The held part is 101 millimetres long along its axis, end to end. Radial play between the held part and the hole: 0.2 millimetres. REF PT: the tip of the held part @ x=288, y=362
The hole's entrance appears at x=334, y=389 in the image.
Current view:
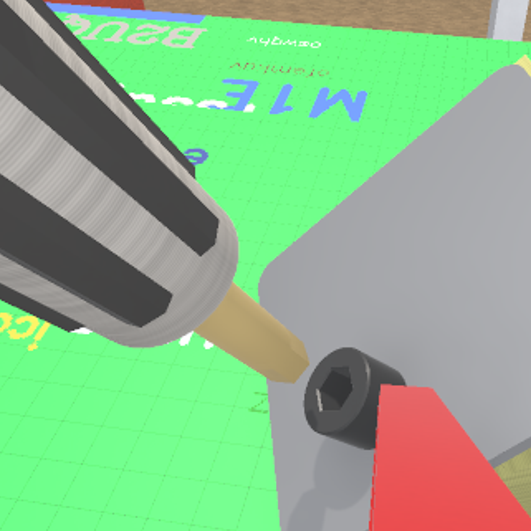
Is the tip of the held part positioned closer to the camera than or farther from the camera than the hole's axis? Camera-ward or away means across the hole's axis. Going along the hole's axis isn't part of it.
Farther
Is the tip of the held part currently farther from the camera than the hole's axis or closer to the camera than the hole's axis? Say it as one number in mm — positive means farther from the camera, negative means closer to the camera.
+3
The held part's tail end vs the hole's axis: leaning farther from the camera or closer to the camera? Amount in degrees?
Closer, 25.5°
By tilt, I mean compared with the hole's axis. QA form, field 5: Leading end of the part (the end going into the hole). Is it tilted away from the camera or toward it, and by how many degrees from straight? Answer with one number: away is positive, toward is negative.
25.5°
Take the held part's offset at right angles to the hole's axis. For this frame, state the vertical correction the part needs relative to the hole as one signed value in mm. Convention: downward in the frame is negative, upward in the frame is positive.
-1 mm
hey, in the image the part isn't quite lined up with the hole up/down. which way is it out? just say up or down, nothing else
up
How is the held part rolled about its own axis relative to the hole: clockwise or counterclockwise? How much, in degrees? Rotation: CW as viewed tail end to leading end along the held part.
Counterclockwise, 1.0°
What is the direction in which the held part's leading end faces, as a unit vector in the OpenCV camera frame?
[0.24, 0.41, 0.88]
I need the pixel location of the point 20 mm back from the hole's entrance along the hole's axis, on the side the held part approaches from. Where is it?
x=250, y=352
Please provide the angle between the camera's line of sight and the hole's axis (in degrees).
49.1°
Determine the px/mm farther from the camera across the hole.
3.5
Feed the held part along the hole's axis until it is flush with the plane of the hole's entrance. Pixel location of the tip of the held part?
x=325, y=379
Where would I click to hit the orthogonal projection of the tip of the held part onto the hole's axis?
x=296, y=372
